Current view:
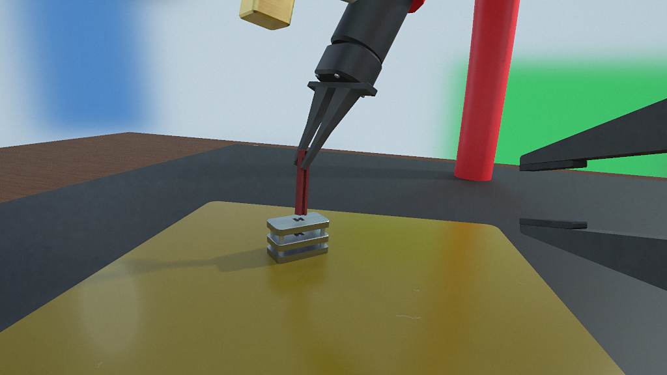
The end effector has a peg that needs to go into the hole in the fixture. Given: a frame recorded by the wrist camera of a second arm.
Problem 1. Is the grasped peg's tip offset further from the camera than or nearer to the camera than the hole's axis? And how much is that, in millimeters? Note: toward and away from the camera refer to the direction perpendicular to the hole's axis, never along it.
Hard to tell from this view: probably between 7 mm nearer and 5 mm further. I'd look again from closer, or from another side.

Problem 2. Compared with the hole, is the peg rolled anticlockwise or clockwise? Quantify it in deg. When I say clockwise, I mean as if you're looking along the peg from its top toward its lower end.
Hard to tell from this view: somewhere between 8° clockwise and 44° anticlockwise. I'd look again from closer, or from another side.

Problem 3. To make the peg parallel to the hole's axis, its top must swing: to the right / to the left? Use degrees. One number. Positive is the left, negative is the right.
2

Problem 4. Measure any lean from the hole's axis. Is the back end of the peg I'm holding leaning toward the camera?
No.
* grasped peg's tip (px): (300, 214)
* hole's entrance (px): (298, 219)
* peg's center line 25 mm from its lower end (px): (302, 188)
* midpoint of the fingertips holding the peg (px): (299, 166)
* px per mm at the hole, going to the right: 1.0
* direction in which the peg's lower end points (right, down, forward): [-0.06, 1.00, 0.04]
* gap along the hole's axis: 6 mm
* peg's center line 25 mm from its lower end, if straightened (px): (301, 189)
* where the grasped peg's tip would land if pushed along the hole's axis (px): (300, 220)
